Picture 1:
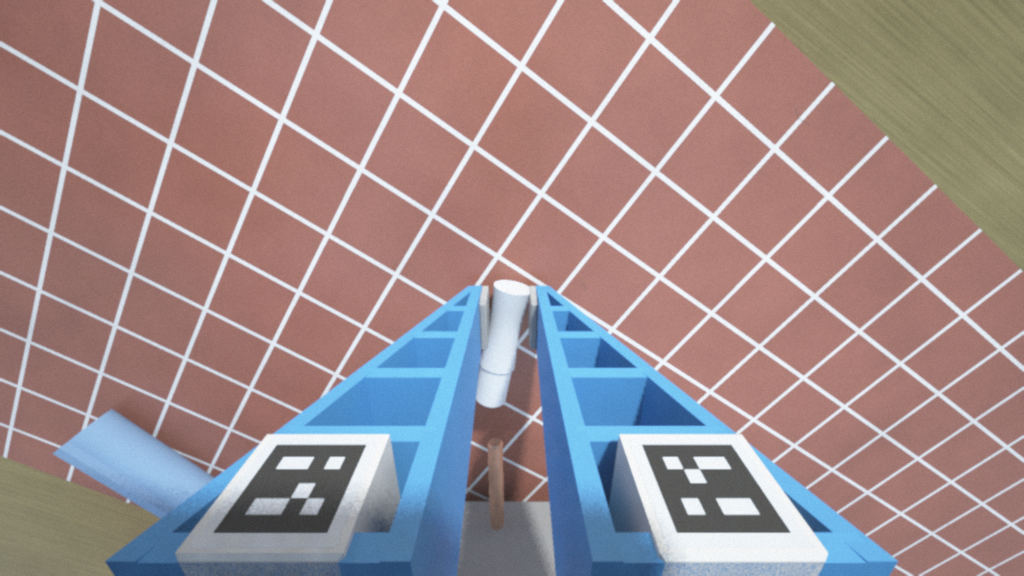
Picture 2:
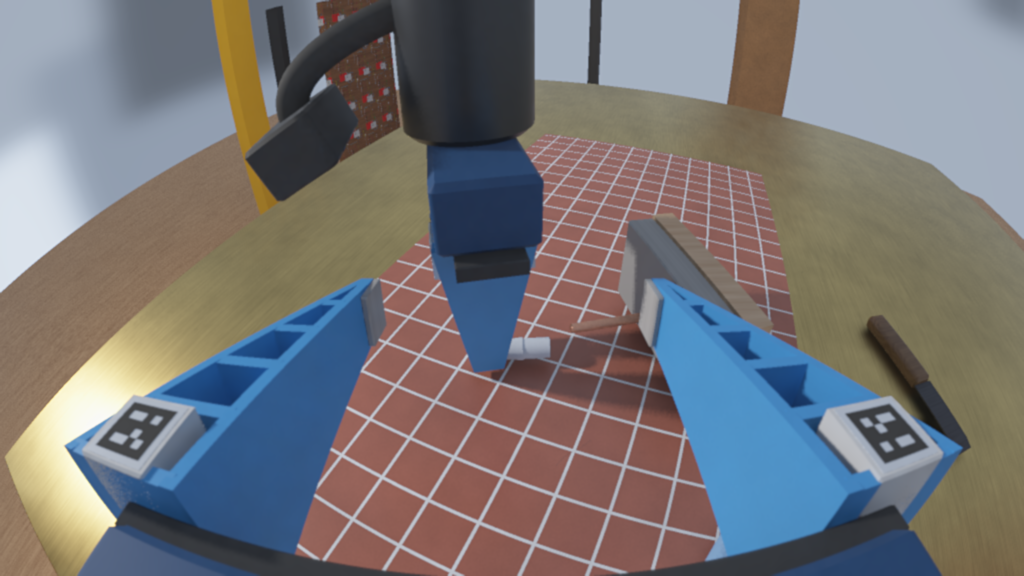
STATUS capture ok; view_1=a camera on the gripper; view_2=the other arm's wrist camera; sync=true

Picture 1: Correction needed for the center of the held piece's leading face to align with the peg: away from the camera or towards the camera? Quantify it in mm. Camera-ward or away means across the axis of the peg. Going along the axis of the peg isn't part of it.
Towards, 10.0 mm

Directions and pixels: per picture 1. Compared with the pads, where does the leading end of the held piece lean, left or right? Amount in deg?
Left, 10.9°

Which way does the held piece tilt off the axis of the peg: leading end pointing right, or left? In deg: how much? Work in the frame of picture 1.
Left, 11.1°

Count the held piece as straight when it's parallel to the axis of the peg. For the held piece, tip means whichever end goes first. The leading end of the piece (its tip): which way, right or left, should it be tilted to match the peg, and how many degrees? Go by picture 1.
Right, 11.1°

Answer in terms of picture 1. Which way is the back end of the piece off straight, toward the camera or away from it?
Away from the camera, by 2.4°.

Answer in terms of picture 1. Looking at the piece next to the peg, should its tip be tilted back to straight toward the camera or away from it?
Its tip should be tilted back away from the camera.
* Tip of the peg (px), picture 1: [495, 442]
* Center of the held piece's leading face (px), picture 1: [490, 398]
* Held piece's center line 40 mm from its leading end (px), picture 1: [510, 301]
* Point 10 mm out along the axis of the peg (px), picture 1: [494, 420]
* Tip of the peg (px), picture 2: [570, 328]
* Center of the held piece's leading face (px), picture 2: [550, 347]
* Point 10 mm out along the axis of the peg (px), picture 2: [553, 331]
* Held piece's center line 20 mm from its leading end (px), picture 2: [514, 349]
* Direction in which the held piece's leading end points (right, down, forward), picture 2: [1.00, -0.05, -0.04]
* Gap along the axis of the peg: 11.8 mm
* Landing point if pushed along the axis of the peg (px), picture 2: [570, 344]
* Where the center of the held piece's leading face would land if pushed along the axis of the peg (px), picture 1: [490, 422]

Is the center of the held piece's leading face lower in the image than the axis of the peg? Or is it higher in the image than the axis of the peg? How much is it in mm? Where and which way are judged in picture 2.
Lower, 8.4 mm

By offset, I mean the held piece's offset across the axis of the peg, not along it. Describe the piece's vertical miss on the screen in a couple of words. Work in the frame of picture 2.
Too far down
